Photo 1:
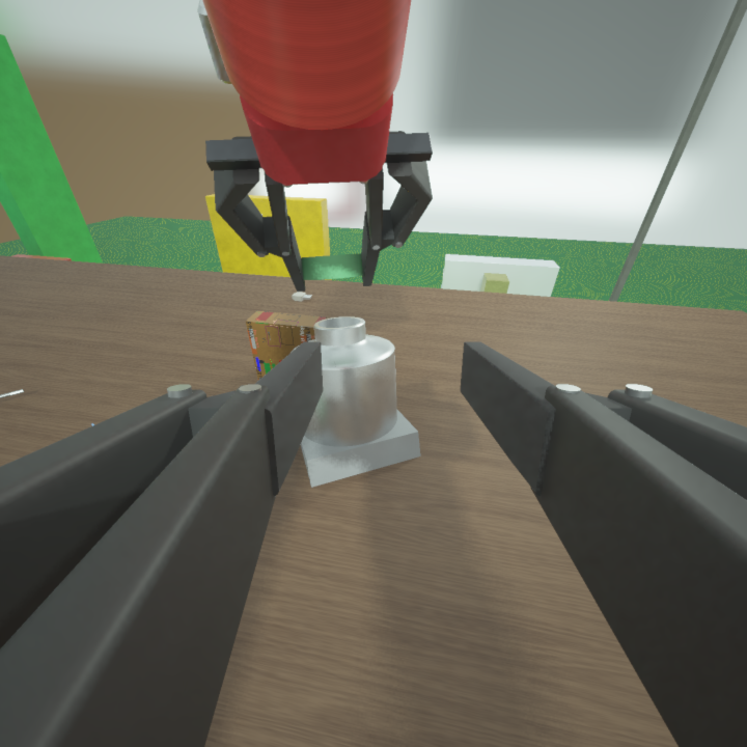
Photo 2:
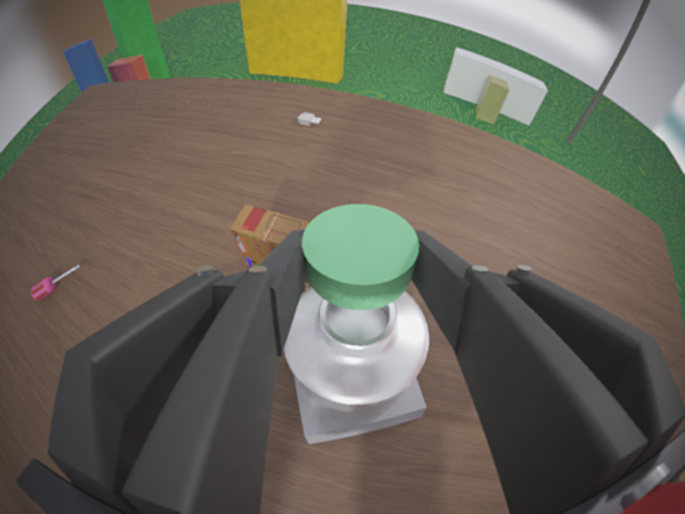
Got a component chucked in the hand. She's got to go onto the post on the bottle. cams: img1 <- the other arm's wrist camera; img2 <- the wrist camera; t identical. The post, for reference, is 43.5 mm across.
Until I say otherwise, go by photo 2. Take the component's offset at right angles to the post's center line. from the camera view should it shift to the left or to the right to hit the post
to the right
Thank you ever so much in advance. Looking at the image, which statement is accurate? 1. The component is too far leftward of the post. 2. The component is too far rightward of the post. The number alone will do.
1
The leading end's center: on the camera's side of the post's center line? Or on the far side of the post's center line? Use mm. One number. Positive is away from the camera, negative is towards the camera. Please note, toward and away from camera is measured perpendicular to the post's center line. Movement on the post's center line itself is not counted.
2.1
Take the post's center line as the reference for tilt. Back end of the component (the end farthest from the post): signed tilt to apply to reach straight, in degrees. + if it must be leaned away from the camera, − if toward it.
-3°
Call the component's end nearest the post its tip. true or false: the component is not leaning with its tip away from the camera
true
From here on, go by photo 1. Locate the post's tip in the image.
(339, 322)
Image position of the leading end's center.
(333, 277)
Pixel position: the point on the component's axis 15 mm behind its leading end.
(331, 257)
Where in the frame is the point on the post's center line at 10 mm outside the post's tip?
(338, 310)
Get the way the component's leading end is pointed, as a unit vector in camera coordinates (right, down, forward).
[0.07, 0.94, 0.33]
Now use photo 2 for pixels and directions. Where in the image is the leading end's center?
(359, 266)
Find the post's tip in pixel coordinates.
(358, 311)
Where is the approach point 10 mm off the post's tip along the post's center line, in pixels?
(358, 302)
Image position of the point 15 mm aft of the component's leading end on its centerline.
(360, 241)
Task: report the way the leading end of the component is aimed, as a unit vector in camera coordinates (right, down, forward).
[0.00, 0.69, 0.72]
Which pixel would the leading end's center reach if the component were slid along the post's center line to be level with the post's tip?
(356, 308)
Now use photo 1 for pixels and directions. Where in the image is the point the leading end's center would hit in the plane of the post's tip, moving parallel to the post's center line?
(338, 322)
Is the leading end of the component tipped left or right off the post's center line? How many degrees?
0°
